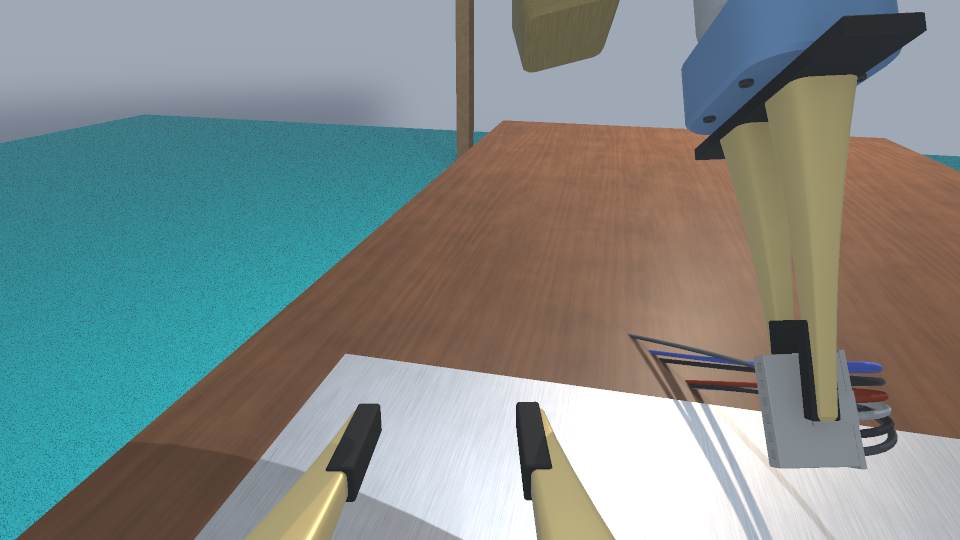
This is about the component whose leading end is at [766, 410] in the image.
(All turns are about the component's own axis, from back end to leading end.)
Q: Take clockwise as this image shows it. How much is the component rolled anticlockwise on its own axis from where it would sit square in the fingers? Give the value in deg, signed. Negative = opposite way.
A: 9
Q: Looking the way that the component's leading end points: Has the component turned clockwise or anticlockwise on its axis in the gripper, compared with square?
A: Clockwise
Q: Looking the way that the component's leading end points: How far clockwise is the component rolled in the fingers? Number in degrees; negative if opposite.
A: 9
